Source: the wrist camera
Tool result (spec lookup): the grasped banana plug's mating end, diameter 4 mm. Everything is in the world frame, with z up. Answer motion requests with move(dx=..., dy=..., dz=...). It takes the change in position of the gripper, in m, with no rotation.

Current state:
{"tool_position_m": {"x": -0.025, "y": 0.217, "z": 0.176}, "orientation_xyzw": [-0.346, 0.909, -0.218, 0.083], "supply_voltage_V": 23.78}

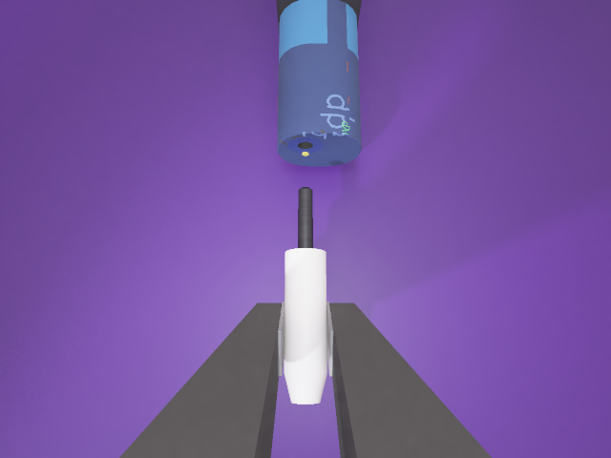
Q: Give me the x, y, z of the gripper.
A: {"x": -0.025, "y": 0.217, "z": 0.176}
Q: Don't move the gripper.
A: move(dx=0.000, dy=0.000, dz=0.000)
